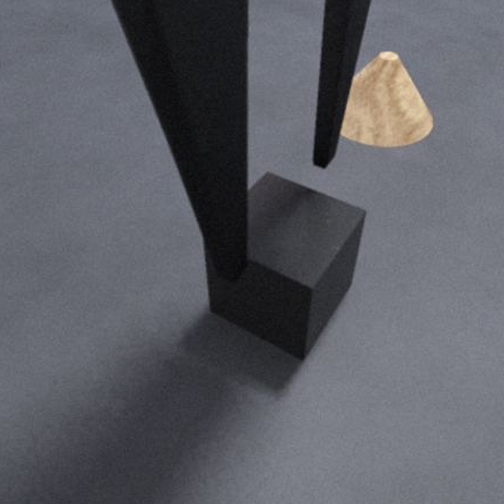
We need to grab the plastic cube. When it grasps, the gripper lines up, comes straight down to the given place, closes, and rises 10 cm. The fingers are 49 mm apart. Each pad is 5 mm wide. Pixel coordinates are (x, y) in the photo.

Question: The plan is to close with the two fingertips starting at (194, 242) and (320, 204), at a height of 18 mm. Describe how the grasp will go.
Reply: A finger catches its edge, and pushes it aside.
